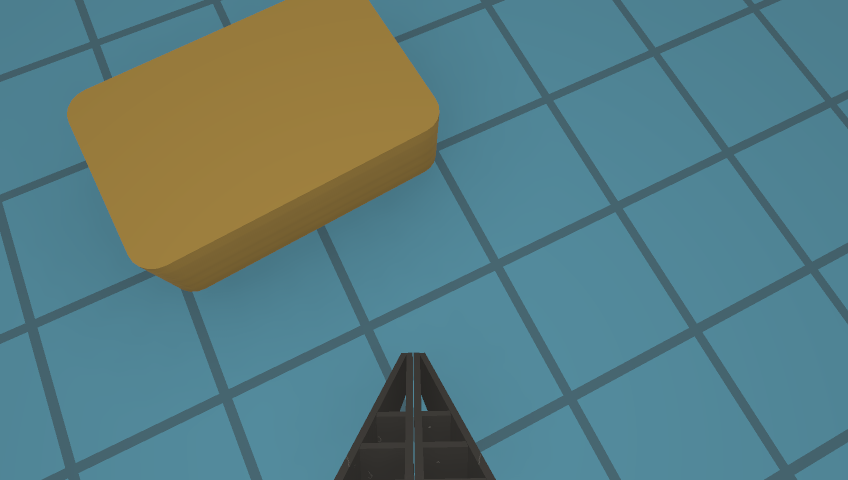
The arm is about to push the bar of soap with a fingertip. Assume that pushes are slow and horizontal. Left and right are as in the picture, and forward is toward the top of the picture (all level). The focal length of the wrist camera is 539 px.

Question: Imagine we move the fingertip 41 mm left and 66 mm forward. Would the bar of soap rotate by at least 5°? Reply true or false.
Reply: false
